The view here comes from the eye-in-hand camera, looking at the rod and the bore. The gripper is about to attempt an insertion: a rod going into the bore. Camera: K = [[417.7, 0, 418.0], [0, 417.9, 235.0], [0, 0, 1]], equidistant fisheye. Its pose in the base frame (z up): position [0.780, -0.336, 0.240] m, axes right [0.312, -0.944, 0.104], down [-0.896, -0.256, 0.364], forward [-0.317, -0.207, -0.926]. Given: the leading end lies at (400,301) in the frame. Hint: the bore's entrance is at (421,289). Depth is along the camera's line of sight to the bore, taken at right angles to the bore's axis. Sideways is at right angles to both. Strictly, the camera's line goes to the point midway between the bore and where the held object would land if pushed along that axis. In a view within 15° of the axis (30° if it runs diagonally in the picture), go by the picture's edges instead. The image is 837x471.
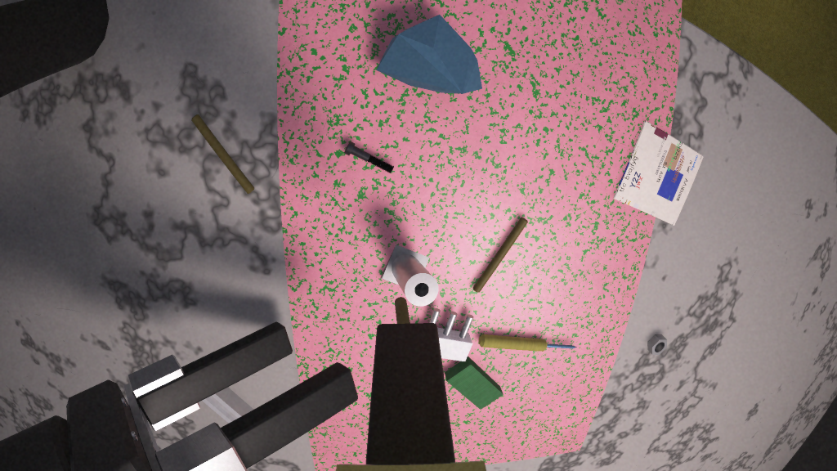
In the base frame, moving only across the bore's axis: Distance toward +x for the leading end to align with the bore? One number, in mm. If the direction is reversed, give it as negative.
3

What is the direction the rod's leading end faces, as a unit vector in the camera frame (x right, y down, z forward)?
[-0.10, -0.32, 0.94]

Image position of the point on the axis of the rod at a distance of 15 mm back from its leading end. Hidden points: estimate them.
(402,317)

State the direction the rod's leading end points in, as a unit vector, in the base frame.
[-0.05, -0.02, -1.00]

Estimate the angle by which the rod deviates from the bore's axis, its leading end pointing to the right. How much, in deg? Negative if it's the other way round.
9

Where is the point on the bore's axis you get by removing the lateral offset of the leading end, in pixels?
(430,301)

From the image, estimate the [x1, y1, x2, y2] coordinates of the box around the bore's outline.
[414, 282, 428, 296]

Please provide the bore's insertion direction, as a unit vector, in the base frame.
[-0.23, 0.03, -0.97]

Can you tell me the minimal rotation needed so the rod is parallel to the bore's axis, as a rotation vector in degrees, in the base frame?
[2, 11, 0]

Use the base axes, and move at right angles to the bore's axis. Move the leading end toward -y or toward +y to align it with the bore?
-y

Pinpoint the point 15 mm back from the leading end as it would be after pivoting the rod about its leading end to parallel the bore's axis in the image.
(406,312)

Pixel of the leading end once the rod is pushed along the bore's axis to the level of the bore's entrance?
(394,289)

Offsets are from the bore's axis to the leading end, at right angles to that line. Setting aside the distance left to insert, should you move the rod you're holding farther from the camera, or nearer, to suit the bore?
Farther

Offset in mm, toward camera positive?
8 mm

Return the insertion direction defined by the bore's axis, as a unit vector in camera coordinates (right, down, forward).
[-0.20, -0.16, 0.97]

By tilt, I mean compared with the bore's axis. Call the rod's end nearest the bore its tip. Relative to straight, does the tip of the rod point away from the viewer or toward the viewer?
toward

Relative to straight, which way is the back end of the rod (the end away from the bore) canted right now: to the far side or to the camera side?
Far side
